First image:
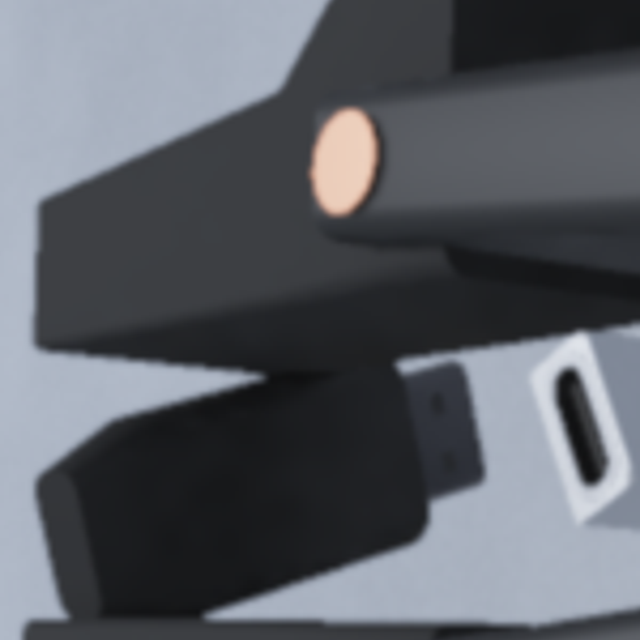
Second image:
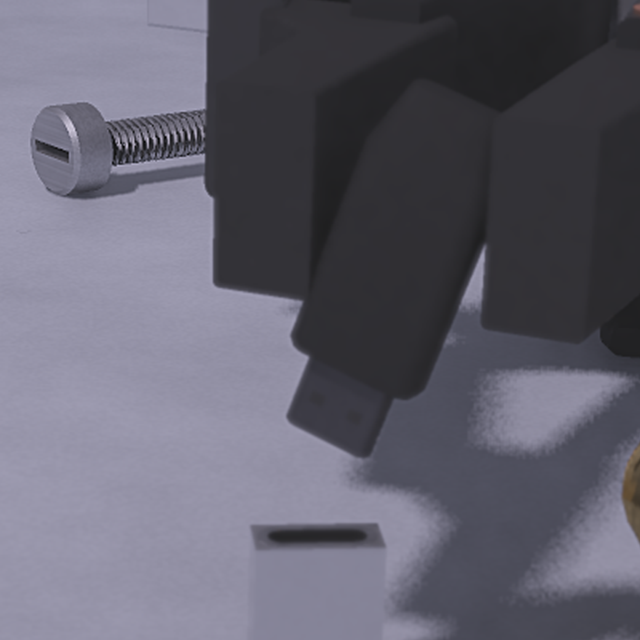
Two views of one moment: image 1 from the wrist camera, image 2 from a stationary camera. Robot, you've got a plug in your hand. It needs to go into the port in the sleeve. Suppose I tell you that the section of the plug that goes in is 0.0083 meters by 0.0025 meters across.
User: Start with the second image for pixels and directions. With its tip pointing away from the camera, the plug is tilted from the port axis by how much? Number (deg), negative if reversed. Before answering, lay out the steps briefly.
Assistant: If it were straight, the plug would be seen about 70° from end-on
It's seen about 69° from end-on
Its rear end leans 70 - 69 = 1° towards the camera, so its tip points away from the camera
=> 1
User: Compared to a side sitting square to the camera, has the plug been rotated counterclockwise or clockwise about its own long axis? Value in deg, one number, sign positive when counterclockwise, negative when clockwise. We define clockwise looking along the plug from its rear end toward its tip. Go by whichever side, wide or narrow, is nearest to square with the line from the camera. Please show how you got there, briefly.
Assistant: Across its tip, its midline runs from (286, 417) to (368, 458)
Square to the camera, that would run from (283, 420) to (370, 455)
So it's rolled about 13° clockwise
=> -13
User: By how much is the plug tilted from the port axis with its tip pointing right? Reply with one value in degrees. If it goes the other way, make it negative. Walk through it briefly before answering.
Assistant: Tip at (327, 437)
30 mm back along its center line: (452, 125)
If it were straight, that would be at (339, 99)
The difference has a component of 114.3 px right
At about 12.02 px/mm, that's 114.3 / 12.02 = 9.5 mm
Its rear end leans asin(9.5 / 30) = 18° that way, so its tip points left
=> -18
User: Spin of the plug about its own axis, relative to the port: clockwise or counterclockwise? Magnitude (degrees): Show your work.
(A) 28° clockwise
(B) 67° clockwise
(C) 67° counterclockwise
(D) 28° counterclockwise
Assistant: Across its tip, its midline runs from (286, 417) to (368, 458)
Matched to the port, that would run from (283, 424) to (370, 450)
So it's rolled about 28° clockwise
=> A
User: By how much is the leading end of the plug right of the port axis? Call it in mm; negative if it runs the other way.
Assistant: 0.5
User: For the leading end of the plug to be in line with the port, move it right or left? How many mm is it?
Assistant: Left, 0.5 mm
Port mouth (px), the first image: (580, 426)
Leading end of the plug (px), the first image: (466, 422)
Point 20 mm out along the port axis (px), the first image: (335, 396)
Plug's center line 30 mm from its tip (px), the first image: (97, 537)
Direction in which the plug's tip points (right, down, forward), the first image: [0.77, -0.28, 0.58]
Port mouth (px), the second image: (317, 536)
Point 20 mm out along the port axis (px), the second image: (325, 321)
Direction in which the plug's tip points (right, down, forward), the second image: [-0.36, 0.87, 0.33]
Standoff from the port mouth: 9.5 mm
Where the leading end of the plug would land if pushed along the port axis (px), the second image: (323, 537)
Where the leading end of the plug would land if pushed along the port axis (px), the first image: (578, 436)
